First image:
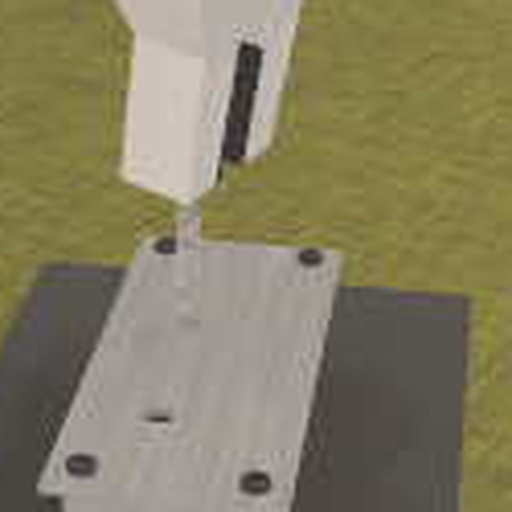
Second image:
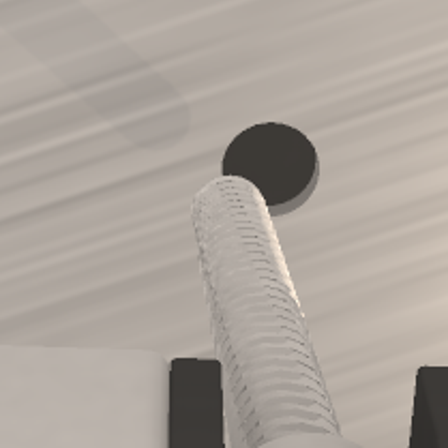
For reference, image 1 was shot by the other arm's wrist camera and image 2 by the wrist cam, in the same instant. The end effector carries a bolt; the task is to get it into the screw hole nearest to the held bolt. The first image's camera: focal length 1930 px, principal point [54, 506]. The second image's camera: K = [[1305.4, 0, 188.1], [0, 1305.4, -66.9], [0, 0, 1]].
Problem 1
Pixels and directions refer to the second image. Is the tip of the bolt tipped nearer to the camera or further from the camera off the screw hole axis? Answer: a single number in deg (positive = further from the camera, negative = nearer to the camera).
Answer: -1
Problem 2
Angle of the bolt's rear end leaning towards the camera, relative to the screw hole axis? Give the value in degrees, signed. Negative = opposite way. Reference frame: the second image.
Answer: -1
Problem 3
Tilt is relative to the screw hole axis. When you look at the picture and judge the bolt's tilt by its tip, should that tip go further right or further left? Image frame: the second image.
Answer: The tip should go further right.
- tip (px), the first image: [184, 305]
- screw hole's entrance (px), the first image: [189, 325]
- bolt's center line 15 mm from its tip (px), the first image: [189, 223]
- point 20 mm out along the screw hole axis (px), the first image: [192, 219]
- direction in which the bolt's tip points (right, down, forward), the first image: [-0.01, 0.87, 0.50]
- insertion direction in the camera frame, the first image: [0.01, 0.85, 0.53]
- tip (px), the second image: [228, 209]
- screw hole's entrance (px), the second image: [270, 169]
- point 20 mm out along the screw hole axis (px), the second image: [310, 333]
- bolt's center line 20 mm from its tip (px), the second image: [277, 406]
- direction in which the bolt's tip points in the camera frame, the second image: [-0.06, -0.16, 0.99]
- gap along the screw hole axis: 5.1 mm
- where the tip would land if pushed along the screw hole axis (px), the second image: [223, 176]
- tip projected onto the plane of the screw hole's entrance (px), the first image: [184, 331]
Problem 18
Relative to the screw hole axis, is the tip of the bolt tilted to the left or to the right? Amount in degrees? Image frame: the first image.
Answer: left, 1 degree
